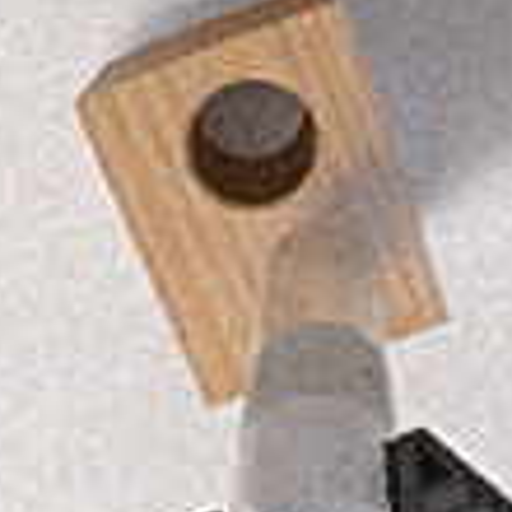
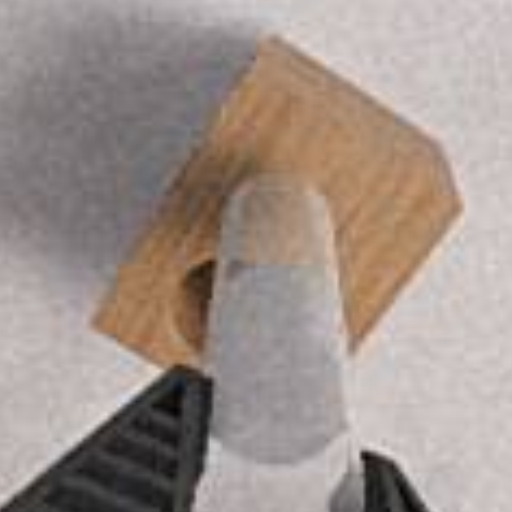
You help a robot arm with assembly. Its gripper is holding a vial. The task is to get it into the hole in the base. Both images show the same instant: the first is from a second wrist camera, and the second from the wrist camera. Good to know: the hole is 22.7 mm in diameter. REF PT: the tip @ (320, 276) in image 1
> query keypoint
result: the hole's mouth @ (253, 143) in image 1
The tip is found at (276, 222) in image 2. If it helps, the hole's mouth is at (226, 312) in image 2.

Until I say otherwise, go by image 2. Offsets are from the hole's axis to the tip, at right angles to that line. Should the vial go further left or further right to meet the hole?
left
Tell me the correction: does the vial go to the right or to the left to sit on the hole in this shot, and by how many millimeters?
To the left, 5 millimeters
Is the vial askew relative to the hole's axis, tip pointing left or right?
Left
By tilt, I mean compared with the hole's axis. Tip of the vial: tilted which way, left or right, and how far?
4° to the left
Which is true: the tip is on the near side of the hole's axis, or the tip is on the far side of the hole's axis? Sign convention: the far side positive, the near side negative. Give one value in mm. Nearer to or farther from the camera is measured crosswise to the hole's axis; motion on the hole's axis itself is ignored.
-24
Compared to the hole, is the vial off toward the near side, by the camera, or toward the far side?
Toward the near side, 24 mm.
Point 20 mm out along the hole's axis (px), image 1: (255, 169)
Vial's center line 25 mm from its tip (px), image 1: (319, 332)
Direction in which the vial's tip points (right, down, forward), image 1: [-0.04, -0.49, 0.87]
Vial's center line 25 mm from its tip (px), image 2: (276, 273)
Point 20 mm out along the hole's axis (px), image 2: (214, 353)
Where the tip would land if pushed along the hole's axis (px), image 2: (280, 208)
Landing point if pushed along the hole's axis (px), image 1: (316, 261)
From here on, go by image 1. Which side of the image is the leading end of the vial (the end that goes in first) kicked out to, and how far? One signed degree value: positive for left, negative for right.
-4°
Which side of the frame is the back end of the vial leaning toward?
Left
